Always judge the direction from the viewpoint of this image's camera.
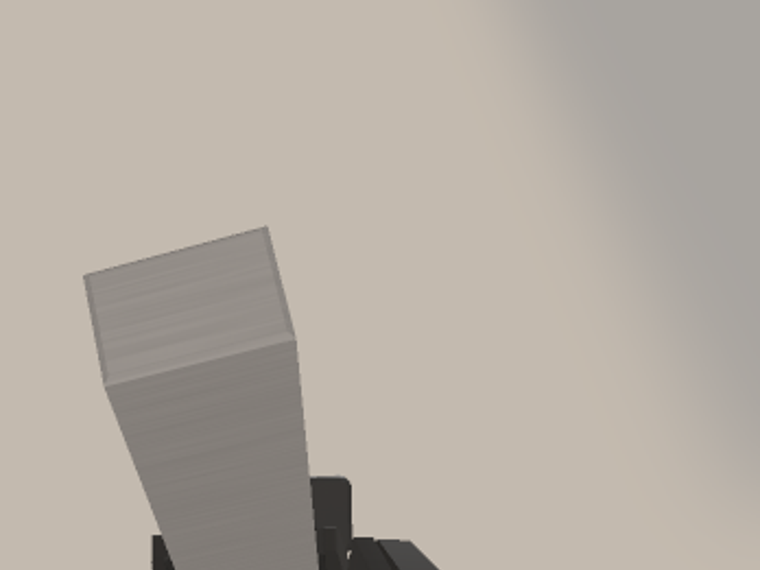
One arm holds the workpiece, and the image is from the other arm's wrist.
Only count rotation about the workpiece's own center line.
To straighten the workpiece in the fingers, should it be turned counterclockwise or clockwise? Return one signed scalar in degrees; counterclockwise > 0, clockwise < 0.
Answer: -11
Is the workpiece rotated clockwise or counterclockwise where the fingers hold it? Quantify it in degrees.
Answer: 11° counterclockwise
